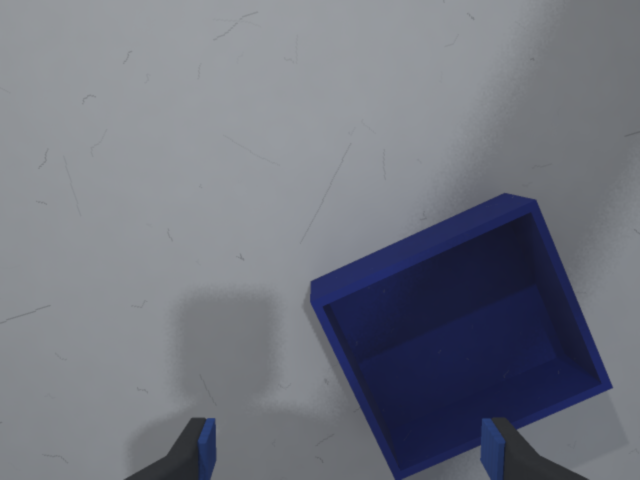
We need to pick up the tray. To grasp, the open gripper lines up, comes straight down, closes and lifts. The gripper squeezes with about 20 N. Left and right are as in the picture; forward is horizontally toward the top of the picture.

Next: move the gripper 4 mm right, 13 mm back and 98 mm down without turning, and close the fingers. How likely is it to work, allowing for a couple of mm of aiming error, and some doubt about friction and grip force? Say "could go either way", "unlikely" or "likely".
could go either way
